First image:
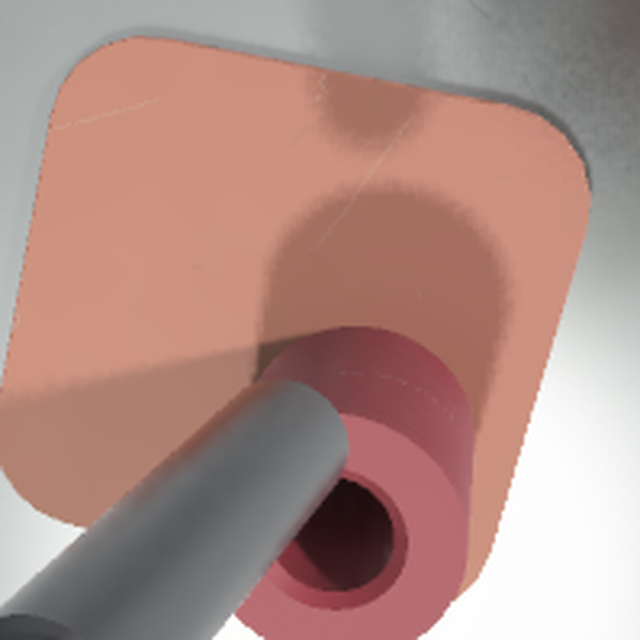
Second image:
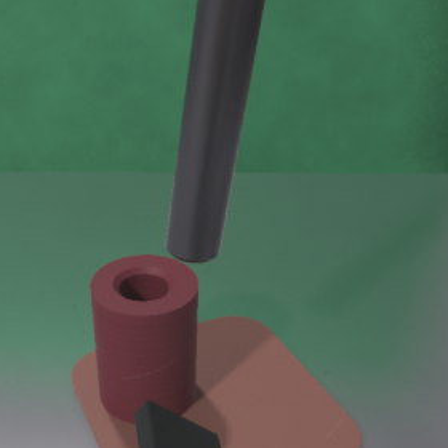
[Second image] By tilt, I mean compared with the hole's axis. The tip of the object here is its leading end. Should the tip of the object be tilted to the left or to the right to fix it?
The tip should be tilted to the right.

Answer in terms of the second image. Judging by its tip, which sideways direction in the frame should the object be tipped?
Right

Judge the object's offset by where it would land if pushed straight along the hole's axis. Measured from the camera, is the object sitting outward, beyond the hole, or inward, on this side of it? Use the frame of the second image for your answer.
Inward

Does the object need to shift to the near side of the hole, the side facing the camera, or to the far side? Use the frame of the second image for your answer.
far

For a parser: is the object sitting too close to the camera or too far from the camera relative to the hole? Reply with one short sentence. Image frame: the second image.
It is too close to the camera.

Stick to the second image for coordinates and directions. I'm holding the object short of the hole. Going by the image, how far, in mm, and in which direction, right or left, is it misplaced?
11.5 mm, right

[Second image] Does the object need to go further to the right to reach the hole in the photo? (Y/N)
N

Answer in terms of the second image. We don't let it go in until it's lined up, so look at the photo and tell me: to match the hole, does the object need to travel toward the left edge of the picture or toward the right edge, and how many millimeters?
Toward the left edge, 11.5 mm

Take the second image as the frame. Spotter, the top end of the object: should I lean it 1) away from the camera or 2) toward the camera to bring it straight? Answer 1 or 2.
2

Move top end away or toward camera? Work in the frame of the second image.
toward

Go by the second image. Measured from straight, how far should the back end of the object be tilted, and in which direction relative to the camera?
5°, toward the camera
